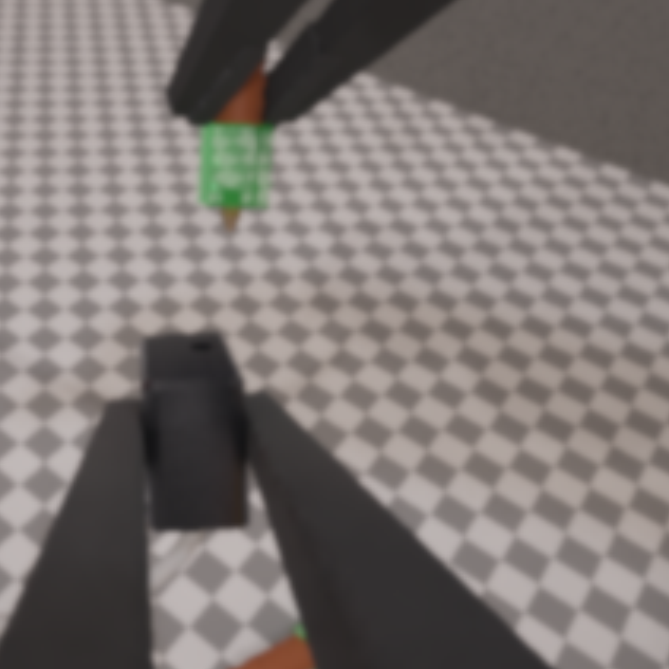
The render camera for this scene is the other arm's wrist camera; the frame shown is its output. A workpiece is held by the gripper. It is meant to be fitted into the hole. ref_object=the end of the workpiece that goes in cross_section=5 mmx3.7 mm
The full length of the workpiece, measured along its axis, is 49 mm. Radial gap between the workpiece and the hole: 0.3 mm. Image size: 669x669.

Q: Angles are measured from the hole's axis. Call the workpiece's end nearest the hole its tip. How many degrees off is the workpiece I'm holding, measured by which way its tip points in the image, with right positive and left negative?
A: -6°
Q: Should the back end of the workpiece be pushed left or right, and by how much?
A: Left, 6°
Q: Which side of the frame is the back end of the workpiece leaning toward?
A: Right
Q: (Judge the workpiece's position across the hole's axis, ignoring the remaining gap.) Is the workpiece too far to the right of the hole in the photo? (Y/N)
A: Y
